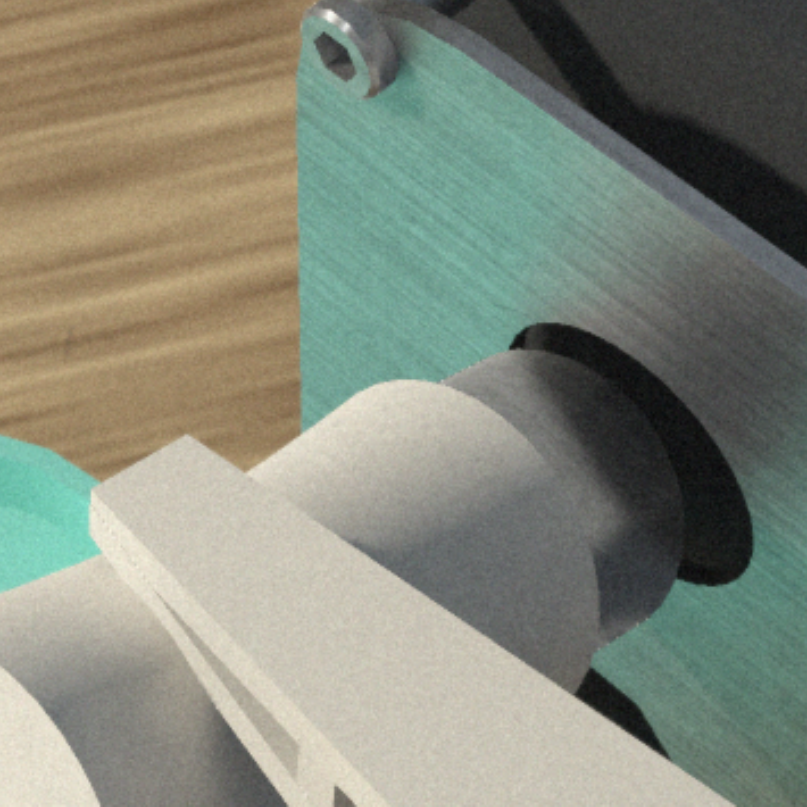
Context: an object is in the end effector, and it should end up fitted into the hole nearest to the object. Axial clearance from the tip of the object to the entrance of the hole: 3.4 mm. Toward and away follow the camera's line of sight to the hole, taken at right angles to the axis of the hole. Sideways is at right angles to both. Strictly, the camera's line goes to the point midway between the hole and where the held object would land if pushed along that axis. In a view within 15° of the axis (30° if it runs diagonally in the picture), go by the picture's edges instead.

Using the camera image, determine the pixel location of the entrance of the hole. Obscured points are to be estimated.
(626, 455)
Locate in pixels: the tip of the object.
(565, 488)
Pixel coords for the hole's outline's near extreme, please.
(685, 404)
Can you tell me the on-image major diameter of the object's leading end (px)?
290
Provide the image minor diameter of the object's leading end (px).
205
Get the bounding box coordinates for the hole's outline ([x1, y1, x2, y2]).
[506, 323, 753, 585]
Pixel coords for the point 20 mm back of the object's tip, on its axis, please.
(357, 607)
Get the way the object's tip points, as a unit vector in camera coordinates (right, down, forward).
[0.70, -0.28, 0.66]
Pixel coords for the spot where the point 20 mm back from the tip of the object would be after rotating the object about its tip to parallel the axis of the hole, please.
(340, 686)
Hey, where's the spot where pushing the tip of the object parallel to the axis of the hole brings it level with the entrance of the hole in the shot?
(602, 456)
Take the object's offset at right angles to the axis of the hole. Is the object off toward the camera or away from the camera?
away from the camera
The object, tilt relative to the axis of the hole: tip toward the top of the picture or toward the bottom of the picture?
Down
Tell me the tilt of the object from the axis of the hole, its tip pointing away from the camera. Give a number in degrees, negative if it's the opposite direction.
+20
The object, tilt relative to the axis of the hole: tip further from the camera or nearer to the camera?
Further
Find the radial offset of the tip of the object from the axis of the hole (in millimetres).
2.7
